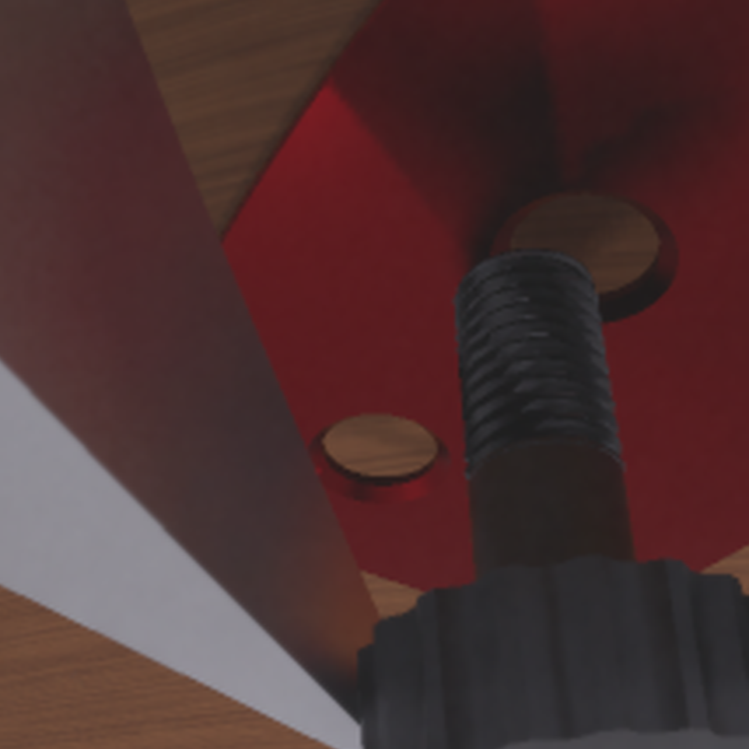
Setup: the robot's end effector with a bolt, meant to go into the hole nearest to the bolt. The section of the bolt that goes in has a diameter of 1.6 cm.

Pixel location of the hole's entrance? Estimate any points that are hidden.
[584, 261]
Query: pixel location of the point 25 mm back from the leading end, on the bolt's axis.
[544, 470]
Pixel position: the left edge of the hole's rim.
[508, 260]
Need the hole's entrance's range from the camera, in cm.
11.4 cm
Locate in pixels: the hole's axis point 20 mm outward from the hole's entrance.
[584, 383]
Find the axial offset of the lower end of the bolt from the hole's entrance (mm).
2.2 mm
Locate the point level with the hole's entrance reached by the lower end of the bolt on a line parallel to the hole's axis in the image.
[525, 279]
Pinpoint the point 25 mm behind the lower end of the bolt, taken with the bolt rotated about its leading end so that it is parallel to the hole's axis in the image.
[516, 454]
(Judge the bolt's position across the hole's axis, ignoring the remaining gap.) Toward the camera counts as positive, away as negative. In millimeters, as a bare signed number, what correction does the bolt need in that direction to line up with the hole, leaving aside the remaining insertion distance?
2.9
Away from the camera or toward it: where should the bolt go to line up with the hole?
Toward it
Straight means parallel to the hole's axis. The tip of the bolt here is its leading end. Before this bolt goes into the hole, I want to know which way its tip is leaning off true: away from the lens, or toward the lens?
Toward the lens
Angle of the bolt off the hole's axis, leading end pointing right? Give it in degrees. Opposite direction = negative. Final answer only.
-6
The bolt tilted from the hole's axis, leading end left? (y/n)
Yes
